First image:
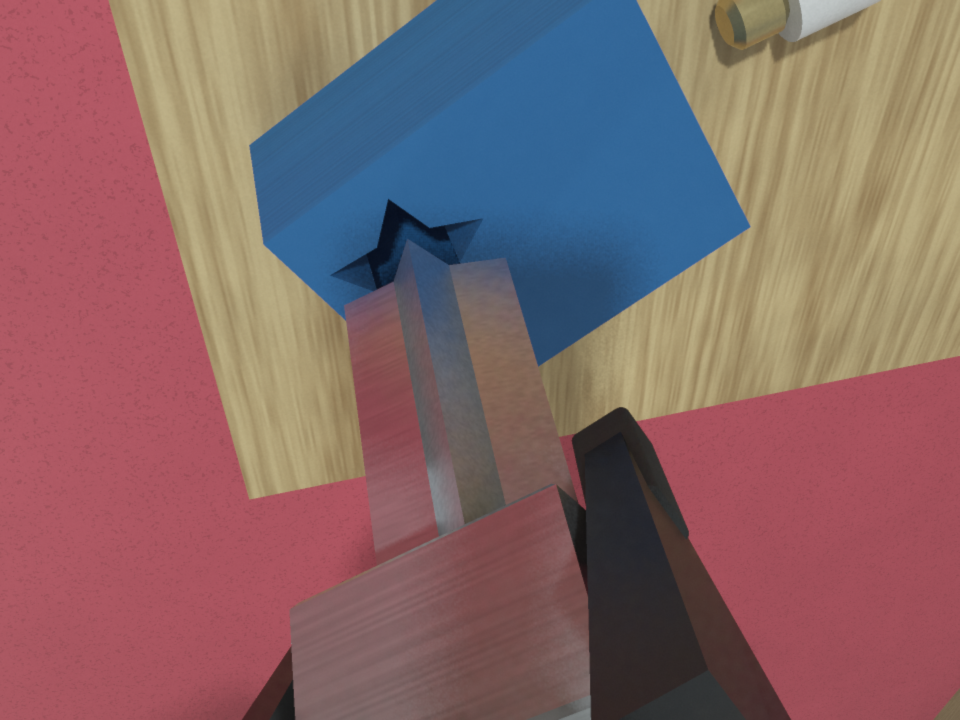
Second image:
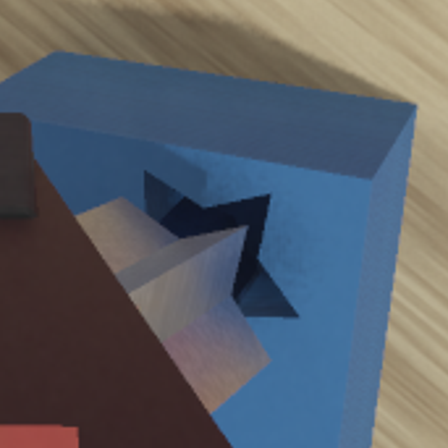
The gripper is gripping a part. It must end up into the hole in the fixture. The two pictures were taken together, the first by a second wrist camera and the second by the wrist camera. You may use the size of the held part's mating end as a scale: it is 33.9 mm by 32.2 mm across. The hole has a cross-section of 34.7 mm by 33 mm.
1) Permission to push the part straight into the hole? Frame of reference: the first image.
No. Swing the part's tail end 6° right and 8° towards the camera, pivoting on its tip. Shift the part 0.0011 m left. Then push it straight in.
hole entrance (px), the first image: (414, 266)
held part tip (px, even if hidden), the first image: (430, 296)
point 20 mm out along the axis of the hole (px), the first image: (434, 323)
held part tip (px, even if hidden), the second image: (175, 297)
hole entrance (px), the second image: (199, 264)
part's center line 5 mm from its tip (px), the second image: (162, 305)
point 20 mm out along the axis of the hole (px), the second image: (158, 313)
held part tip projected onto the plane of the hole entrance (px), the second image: (197, 269)
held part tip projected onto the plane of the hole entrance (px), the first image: (419, 264)
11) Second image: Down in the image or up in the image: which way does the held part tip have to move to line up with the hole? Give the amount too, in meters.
up, 0.0011 m
